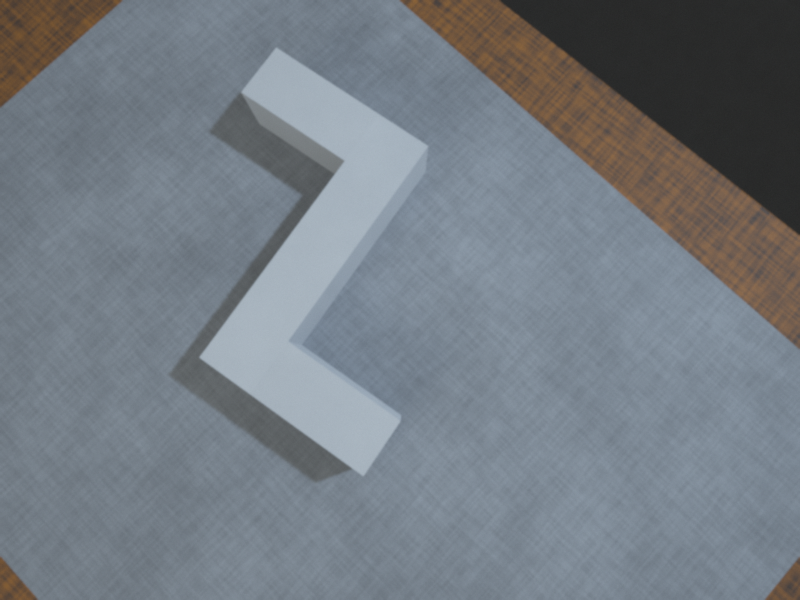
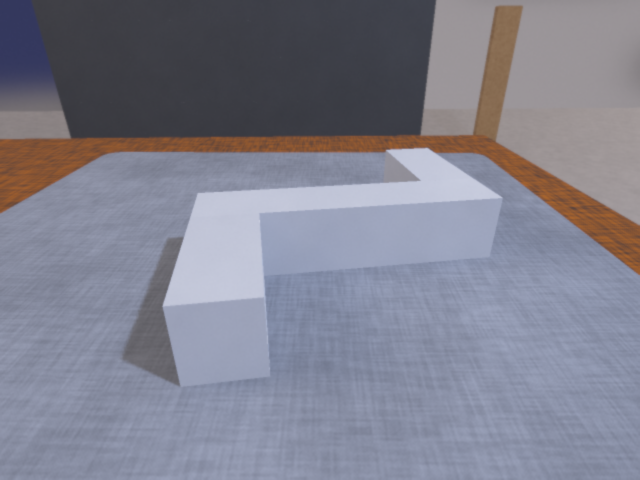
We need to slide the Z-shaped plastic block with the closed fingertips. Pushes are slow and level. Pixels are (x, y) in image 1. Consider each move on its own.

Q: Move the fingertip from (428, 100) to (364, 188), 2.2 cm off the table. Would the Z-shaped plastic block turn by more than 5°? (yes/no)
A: no

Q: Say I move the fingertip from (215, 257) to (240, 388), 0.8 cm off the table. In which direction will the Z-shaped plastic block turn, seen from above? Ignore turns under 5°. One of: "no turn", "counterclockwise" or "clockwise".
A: counterclockwise

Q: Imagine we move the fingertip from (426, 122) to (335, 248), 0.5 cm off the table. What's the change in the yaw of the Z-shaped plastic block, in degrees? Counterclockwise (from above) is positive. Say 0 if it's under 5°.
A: 0
